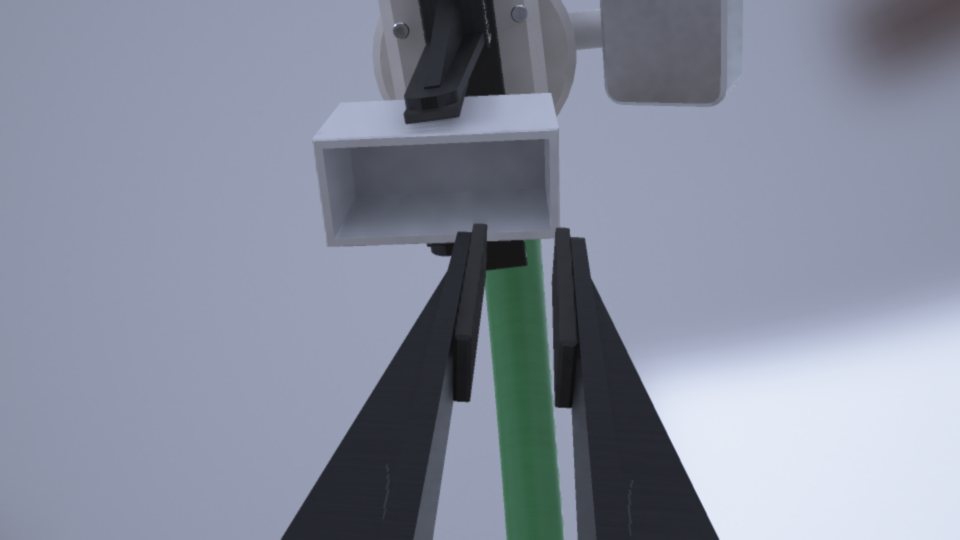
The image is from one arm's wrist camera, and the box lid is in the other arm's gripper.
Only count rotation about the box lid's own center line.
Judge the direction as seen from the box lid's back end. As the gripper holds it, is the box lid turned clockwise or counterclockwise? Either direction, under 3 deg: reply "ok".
counterclockwise

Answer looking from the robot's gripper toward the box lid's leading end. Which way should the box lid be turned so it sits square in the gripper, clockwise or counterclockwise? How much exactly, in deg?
clockwise, 5 deg

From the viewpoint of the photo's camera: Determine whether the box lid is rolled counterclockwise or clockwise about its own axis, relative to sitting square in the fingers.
clockwise
